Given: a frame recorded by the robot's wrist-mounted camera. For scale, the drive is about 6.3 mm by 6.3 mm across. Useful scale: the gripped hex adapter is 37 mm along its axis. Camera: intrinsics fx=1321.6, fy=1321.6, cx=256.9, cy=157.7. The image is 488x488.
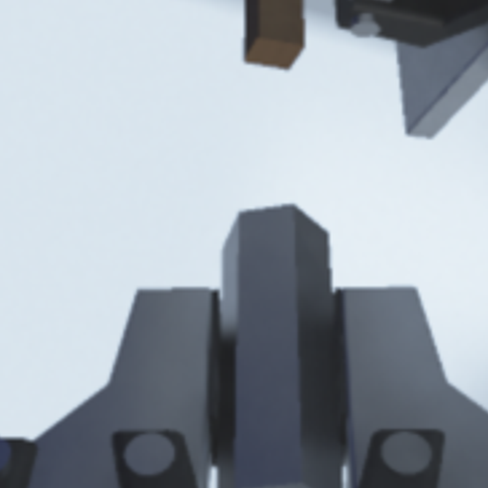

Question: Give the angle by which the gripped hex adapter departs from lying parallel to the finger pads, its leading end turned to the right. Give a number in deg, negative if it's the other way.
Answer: -0.3
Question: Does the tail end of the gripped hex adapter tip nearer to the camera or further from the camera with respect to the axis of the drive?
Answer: Nearer
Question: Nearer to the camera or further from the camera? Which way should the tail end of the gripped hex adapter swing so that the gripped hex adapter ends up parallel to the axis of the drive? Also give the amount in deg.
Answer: Further, 20.4°
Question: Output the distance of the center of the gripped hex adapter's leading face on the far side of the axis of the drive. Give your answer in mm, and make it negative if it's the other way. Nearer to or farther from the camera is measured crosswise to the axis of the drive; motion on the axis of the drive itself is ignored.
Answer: 0
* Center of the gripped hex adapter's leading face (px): [275, 238]
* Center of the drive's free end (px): [274, 54]
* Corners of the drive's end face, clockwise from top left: [257, 37], [306, 46], [289, 71], [242, 63]
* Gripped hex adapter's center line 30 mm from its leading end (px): [278, 454]
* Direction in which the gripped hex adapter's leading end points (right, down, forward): [0.00, -0.68, 0.74]
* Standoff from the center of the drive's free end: 25 mm
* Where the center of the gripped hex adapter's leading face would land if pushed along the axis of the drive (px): [274, 54]
